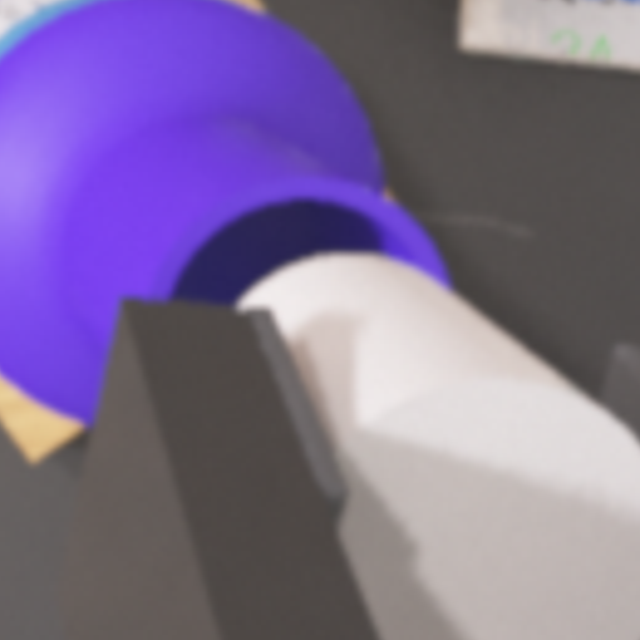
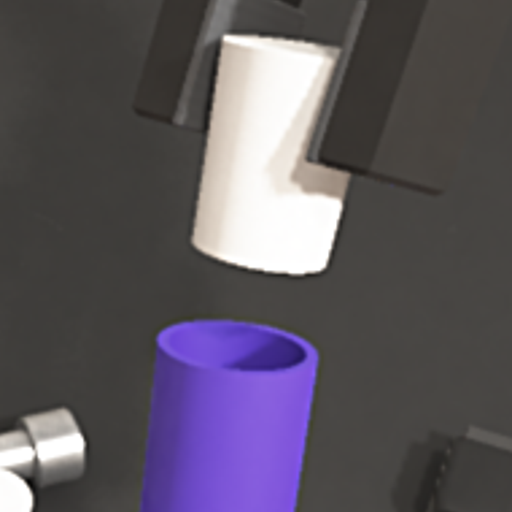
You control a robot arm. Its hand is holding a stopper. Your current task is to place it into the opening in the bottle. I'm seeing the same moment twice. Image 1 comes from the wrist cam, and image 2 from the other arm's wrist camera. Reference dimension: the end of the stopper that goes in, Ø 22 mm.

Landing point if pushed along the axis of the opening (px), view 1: [279, 334]
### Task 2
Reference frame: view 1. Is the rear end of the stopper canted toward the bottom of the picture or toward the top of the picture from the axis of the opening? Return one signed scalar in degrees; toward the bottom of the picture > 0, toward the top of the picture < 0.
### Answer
+3
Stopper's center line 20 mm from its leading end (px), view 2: [285, 125]
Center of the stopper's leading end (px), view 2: [258, 251]
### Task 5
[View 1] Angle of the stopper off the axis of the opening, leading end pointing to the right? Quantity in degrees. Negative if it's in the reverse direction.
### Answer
+3
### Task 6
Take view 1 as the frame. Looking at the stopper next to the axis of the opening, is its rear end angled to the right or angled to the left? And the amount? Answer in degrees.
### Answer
3 degrees left
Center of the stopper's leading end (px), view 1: [343, 389]
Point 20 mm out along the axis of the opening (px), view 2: [252, 227]
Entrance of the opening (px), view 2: [236, 346]
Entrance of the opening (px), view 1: [297, 331]
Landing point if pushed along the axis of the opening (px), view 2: [245, 348]
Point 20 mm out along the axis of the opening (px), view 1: [380, 400]
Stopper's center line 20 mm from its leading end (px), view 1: [423, 490]
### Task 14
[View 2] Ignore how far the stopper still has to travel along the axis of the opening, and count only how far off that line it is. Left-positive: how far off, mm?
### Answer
-1.4 mm
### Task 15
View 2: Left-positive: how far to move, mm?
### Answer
1.4 mm
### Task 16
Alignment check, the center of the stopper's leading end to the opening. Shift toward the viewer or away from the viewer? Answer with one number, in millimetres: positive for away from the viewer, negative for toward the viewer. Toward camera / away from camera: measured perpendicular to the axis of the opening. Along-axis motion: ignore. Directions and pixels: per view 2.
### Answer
+0.6
